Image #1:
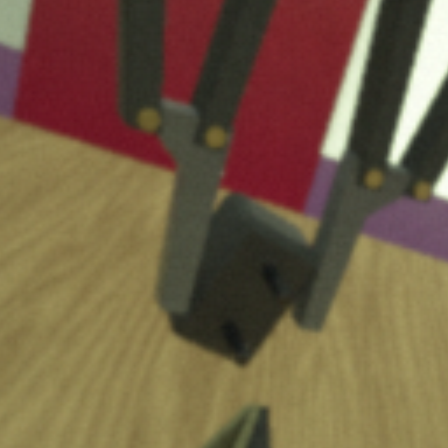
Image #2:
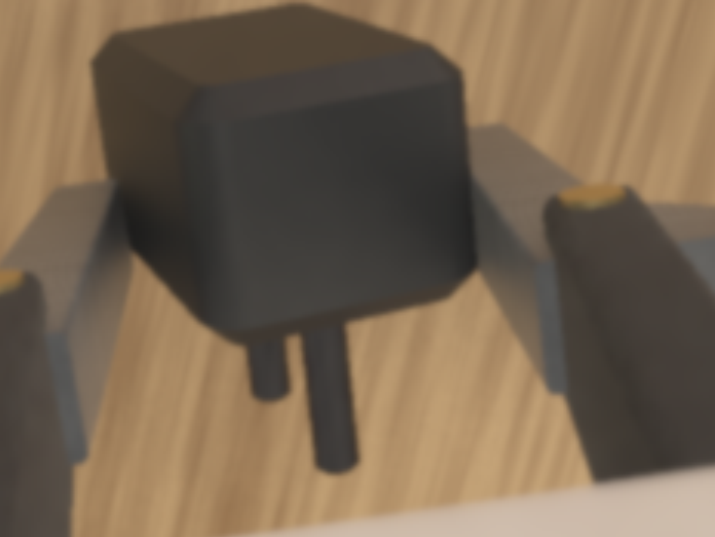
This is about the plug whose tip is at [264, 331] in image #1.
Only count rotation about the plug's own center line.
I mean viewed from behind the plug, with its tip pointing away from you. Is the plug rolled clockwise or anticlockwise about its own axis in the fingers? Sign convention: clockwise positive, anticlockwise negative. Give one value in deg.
-17
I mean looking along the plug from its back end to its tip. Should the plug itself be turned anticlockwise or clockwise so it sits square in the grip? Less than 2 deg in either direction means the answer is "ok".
clockwise
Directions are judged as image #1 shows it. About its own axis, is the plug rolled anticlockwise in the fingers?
no
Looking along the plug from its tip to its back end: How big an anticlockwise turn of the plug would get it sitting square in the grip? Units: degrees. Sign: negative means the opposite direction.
17
